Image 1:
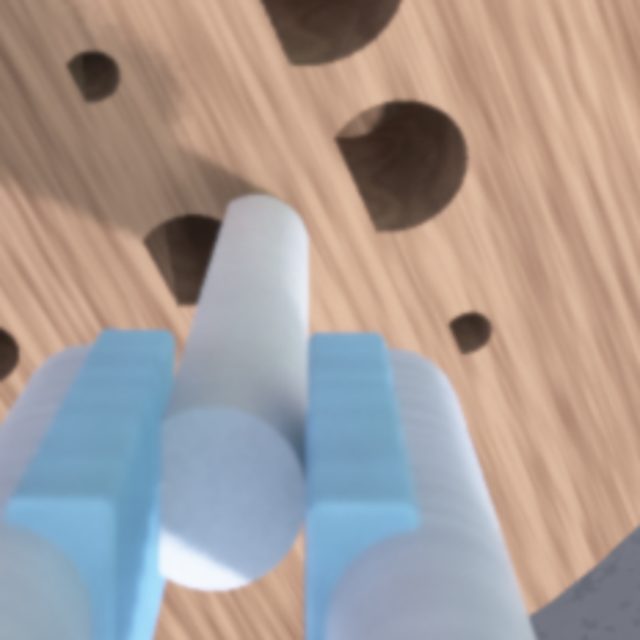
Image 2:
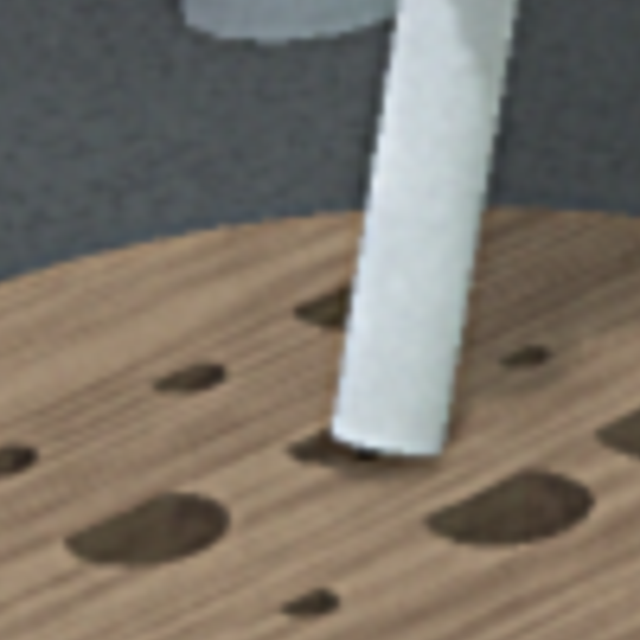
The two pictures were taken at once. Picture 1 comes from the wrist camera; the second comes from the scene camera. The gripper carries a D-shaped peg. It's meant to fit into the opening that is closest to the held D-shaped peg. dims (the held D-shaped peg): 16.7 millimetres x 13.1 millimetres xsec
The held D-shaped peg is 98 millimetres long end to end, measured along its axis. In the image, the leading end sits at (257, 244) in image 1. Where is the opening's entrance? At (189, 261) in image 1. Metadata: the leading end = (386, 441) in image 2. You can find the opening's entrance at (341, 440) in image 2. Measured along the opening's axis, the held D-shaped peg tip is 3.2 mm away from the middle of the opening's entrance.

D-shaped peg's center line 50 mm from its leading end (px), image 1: (241, 336)
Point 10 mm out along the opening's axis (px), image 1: (196, 295)
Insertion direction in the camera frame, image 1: [-0.18, -0.35, 0.92]
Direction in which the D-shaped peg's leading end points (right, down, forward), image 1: [0.00, -0.03, 1.00]
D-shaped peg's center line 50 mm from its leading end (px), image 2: (441, 105)
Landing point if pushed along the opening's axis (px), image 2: (388, 461)
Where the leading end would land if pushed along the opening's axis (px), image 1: (254, 234)

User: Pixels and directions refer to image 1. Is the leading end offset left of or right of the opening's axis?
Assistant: Right

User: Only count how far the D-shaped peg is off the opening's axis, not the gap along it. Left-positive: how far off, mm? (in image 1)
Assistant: -11 mm

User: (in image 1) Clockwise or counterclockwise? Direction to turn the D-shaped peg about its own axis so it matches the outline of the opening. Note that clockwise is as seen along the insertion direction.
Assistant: Counterclockwise

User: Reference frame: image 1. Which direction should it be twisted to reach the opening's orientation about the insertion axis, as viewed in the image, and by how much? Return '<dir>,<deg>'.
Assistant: counterclockwise,24

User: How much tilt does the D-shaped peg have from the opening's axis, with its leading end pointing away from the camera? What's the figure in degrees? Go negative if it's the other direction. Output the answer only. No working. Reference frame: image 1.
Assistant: 21

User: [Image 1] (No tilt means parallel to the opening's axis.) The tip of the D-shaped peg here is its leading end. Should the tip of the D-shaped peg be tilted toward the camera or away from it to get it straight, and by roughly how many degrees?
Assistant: Toward the camera, 21°

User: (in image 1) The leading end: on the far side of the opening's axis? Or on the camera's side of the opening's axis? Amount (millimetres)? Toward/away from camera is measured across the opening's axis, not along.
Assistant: Camera's side, 2 mm

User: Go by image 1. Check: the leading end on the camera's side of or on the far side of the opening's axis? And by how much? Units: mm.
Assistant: Camera's side, 2 mm

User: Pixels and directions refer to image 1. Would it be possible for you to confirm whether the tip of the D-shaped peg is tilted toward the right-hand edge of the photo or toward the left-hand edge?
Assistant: It is tilted toward the right-hand edge.

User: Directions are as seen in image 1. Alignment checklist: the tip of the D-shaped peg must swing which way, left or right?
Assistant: left

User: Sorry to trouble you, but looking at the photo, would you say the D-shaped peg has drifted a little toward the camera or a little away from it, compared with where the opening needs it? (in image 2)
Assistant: toward

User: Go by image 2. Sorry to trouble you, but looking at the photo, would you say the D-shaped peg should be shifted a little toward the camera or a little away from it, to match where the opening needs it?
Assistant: away

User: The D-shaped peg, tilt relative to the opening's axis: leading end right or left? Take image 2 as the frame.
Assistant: Left

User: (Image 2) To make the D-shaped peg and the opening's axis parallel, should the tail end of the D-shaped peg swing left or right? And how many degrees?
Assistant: Left, 15 degrees
